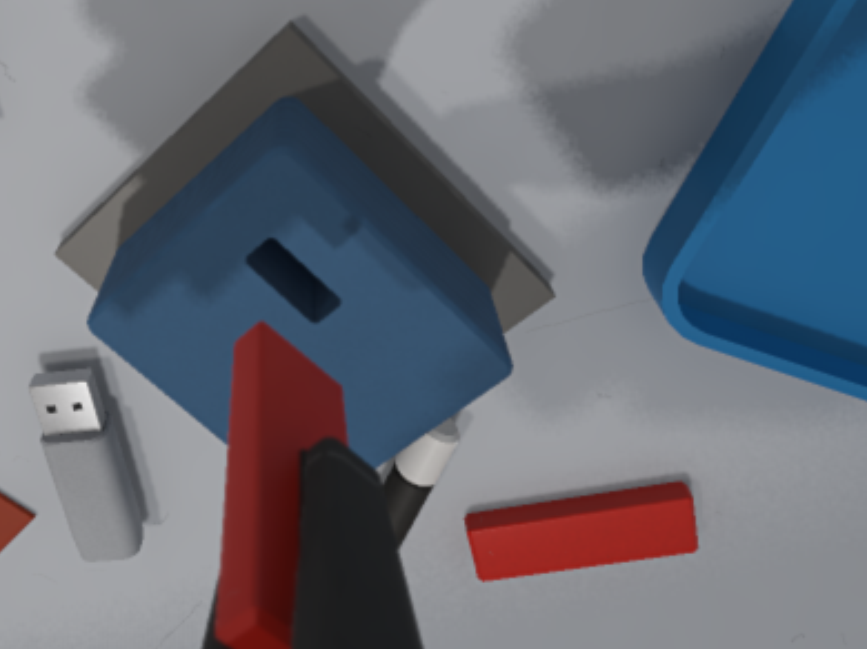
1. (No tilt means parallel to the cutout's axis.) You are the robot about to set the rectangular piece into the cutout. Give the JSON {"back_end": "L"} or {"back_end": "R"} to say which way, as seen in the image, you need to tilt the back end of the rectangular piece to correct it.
{"back_end": "L"}
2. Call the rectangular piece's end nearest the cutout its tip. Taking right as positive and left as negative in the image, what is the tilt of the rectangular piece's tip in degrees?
-2.9°
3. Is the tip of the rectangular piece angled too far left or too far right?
Too far left
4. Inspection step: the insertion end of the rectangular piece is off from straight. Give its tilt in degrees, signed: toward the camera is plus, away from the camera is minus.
1.5°
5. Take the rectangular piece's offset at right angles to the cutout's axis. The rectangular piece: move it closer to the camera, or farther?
Farther
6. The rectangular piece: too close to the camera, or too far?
Too close
